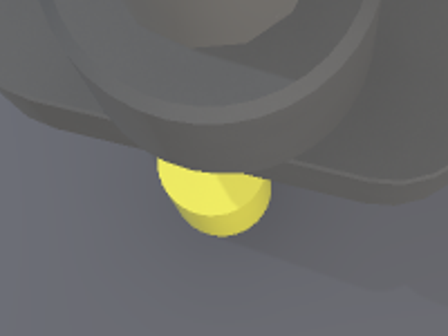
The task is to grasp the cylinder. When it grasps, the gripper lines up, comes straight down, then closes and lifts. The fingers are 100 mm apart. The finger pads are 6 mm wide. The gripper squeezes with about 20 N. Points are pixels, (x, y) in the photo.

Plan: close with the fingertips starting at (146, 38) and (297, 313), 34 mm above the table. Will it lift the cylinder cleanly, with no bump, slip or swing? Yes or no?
Yes
